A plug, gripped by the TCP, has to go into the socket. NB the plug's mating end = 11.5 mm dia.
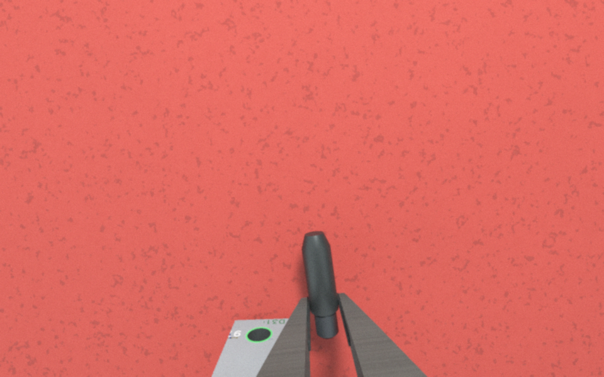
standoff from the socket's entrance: 1 mm
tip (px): (328, 334)
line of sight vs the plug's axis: 58°
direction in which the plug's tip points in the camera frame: [0.14, 0.99, 0.09]
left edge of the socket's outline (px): (247, 335)
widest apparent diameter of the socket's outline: 24 px
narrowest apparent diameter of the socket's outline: 13 px
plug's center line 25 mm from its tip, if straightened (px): (326, 286)
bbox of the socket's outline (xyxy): [247, 328, 270, 341]
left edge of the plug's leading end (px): (320, 335)
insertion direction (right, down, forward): [0.03, 1.00, 0.07]
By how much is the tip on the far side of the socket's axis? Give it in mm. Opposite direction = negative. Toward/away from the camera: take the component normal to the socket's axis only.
-4
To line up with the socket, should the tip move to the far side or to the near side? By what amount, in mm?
4 mm to the far side
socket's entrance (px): (259, 334)
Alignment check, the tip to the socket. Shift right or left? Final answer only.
left
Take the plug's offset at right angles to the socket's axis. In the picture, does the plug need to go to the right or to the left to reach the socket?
It needs to go to the left.
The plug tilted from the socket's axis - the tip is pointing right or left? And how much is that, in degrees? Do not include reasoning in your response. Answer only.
6° right
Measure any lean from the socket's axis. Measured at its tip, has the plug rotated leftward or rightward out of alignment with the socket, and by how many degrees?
Rightward, 6°
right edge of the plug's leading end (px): (335, 333)
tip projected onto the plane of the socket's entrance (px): (328, 335)
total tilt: 6°
